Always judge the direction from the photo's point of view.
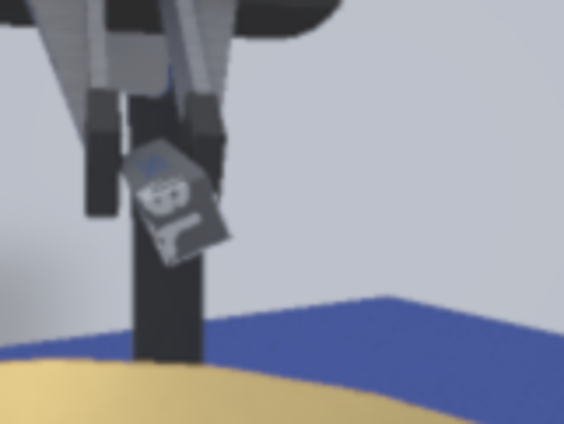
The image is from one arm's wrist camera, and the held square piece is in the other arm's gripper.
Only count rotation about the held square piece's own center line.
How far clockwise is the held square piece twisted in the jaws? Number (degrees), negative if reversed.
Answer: -24
